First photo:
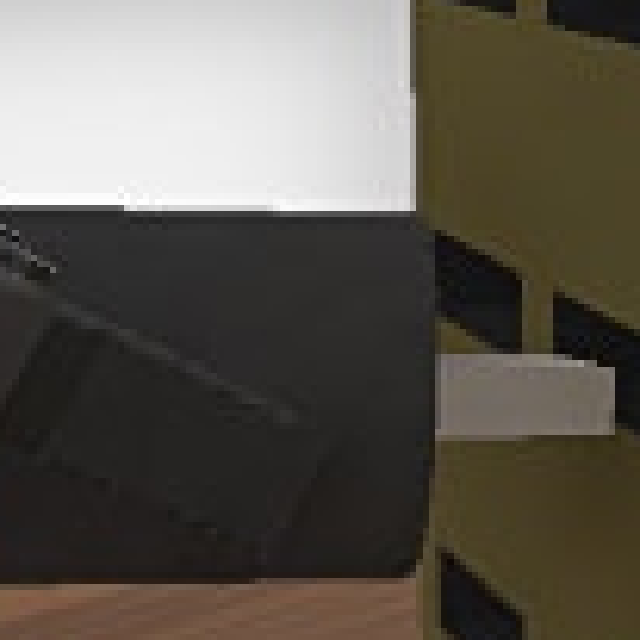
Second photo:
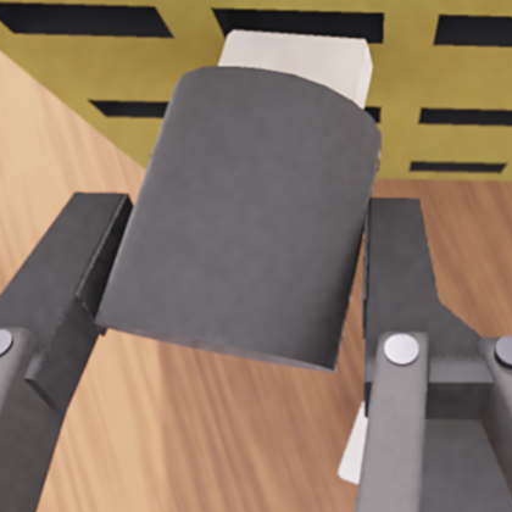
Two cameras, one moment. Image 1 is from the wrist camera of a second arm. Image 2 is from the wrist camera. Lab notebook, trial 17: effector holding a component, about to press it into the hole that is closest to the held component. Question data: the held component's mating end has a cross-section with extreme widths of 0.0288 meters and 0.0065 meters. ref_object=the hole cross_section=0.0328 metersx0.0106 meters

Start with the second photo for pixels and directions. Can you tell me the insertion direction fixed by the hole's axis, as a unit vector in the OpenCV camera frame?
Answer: [0.01, -0.98, 0.21]
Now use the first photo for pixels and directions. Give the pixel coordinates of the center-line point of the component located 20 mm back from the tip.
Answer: (390, 392)
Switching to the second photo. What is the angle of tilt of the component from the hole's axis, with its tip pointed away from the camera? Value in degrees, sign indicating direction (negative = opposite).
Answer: +3
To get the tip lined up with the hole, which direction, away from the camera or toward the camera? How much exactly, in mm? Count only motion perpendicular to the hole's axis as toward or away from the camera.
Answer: 2.4 mm toward
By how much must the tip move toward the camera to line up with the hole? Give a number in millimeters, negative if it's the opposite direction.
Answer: +2.4
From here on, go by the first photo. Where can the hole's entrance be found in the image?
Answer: (608, 367)
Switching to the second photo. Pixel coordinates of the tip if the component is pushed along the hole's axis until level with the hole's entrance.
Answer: (302, 33)
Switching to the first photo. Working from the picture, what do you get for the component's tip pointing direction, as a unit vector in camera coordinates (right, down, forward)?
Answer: [0.97, 0.06, 0.25]
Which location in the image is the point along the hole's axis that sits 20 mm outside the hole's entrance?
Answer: (422, 389)
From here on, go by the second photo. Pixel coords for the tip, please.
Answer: (302, 45)
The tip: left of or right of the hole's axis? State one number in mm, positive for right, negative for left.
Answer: +0.3
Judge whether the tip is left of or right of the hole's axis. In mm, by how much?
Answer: 0.3 mm right
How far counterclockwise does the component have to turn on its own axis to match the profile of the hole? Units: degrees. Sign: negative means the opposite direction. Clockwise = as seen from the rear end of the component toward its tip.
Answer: -9
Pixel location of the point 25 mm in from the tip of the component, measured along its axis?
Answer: (272, 156)
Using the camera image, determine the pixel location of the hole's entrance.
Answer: (301, 26)
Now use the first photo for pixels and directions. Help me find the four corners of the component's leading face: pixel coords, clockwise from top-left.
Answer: (560, 356), (614, 368), (613, 434), (558, 415)
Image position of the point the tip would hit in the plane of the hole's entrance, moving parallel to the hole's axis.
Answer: (609, 390)
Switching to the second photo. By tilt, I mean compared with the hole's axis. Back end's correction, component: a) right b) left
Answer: a
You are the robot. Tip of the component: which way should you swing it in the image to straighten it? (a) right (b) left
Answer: b
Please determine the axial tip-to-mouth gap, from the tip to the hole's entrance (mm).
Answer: 2.6
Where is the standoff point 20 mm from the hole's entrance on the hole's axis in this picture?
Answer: (296, 120)
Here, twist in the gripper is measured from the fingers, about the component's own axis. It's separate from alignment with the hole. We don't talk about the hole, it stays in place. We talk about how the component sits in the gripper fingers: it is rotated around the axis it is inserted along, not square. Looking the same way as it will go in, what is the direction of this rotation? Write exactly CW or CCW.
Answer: CCW
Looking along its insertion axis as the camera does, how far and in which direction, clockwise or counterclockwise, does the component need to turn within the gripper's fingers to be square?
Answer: It needs to turn 9° clockwise in the fingers.
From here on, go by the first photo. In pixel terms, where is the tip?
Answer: (585, 393)
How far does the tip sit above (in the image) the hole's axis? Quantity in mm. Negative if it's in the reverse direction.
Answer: -2.3
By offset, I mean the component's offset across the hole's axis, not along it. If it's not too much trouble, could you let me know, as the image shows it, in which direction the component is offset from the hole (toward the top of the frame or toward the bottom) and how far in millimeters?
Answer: Toward the bottom of the frame, 2.3 mm
